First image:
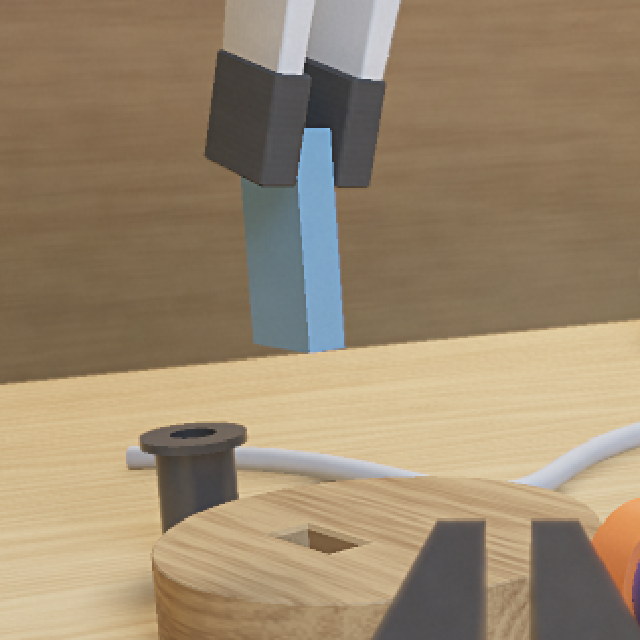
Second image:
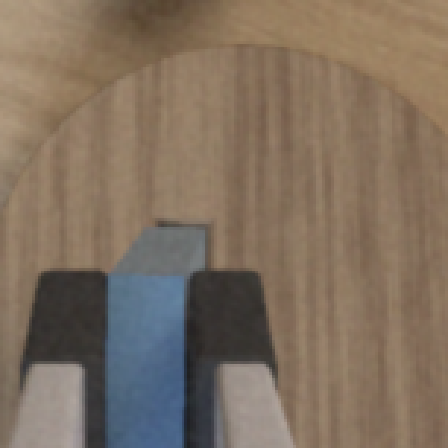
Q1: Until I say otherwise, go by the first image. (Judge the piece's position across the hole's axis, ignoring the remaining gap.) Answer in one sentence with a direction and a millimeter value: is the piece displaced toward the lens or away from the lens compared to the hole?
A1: It is displaced 4.1 mm away from the lens.

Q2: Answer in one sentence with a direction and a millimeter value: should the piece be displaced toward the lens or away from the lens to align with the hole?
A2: It should be displaced 4.1 mm toward the lens.

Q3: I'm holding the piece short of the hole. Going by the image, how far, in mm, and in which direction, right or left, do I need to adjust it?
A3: 1.0 mm, right

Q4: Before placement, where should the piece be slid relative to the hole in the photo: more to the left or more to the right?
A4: It should be slid more to the right.

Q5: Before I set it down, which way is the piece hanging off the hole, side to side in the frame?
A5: Left
